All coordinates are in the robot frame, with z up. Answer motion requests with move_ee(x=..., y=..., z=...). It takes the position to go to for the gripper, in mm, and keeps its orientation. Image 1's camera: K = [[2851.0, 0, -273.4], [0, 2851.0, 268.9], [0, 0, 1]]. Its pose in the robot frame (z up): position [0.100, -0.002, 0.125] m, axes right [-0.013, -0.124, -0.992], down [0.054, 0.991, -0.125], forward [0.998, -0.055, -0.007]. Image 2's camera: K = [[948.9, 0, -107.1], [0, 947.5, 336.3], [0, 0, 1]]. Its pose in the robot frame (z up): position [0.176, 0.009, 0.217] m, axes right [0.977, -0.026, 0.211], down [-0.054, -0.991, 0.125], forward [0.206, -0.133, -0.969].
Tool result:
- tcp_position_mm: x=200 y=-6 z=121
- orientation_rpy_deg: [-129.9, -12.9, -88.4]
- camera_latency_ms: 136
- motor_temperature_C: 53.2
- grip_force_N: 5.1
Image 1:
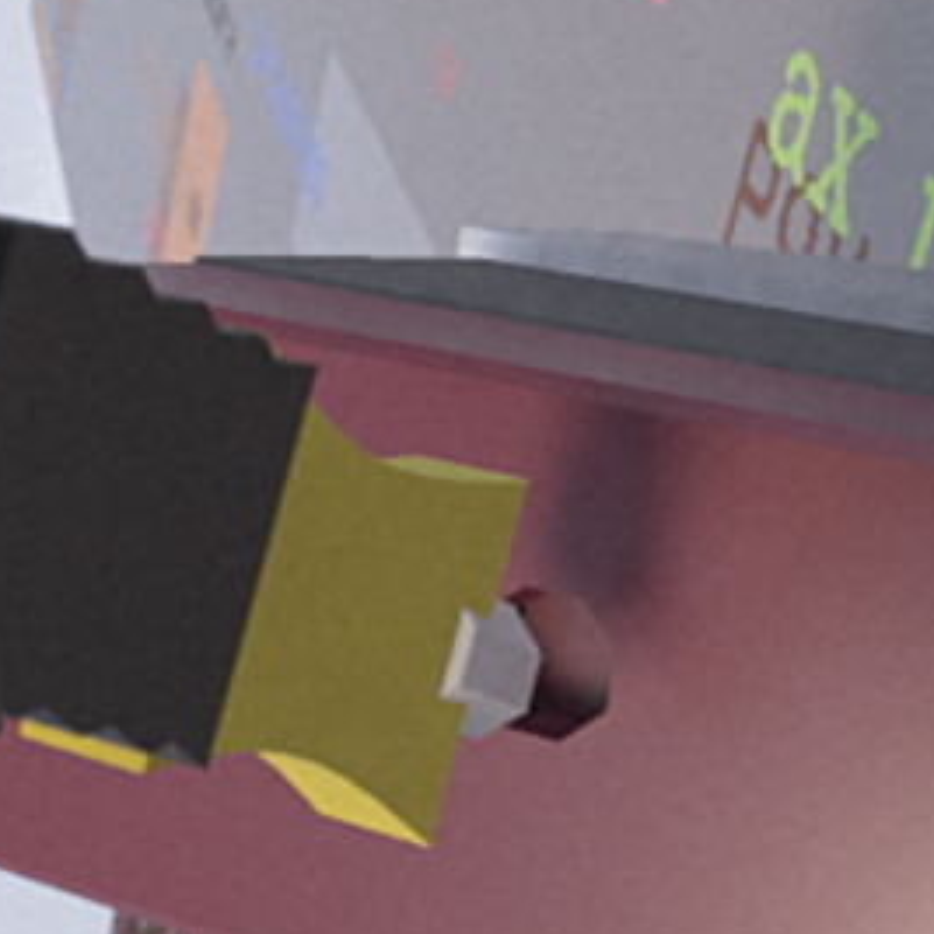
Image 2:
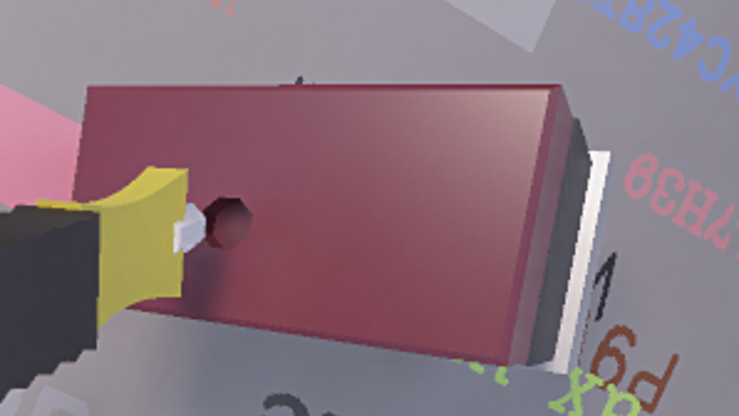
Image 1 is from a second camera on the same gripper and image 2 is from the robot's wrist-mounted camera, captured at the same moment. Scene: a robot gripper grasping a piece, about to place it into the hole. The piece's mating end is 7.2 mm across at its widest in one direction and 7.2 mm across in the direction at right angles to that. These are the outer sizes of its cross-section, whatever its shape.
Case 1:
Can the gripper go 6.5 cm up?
move_ee(x=200, y=-6, z=186)
